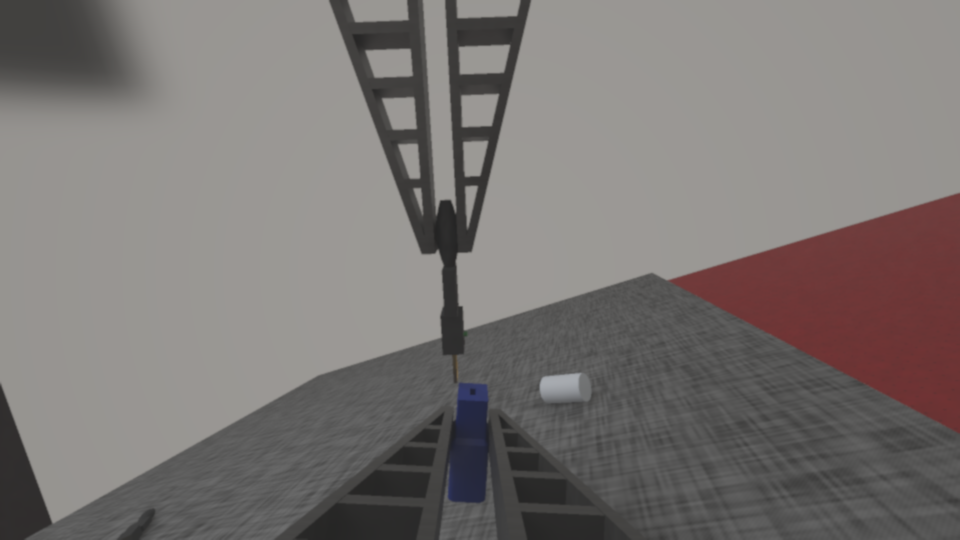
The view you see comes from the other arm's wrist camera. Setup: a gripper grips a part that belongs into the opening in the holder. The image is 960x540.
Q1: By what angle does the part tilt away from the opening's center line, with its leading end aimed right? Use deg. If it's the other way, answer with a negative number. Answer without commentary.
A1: 6
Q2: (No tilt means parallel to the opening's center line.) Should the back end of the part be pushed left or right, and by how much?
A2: Right, 6°
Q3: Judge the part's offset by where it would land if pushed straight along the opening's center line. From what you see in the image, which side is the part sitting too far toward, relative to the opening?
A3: The left
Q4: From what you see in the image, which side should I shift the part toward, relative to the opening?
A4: The right
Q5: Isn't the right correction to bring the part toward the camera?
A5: Yes
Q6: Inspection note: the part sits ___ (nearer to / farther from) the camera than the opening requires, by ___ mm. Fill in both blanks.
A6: Farther from, 8.5 mm
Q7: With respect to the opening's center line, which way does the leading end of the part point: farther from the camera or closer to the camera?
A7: farther
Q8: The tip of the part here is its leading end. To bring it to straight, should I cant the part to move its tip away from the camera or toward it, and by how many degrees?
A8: Tip toward the camera, 6°
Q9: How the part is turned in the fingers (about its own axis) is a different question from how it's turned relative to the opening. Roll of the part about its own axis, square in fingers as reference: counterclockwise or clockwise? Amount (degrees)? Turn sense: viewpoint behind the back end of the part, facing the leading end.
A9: Can't tell exactly from this view: somewhere between 26° clockwise and 12° counterclockwise. A closer look or another angle would help.
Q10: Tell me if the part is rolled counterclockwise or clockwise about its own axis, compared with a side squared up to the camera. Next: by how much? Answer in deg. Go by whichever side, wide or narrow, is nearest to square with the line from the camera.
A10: Can't tell exactly from this view: somewhere between 21° clockwise and 17° counterclockwise. I'd look again from closer, or from another side.
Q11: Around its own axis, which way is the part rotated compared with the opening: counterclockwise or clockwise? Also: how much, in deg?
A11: Can't tell exactly from this view: probably between 14° clockwise and 24° counterclockwise. A closer look or another angle would help.
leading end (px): (456, 380)
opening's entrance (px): (472, 391)
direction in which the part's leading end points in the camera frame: [0.04, 0.97, 0.22]
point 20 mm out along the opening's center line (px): (476, 342)
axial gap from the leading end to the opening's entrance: 0.5 mm
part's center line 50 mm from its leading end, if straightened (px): (462, 261)
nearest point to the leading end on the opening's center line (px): (473, 390)
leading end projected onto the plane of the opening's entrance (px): (455, 381)
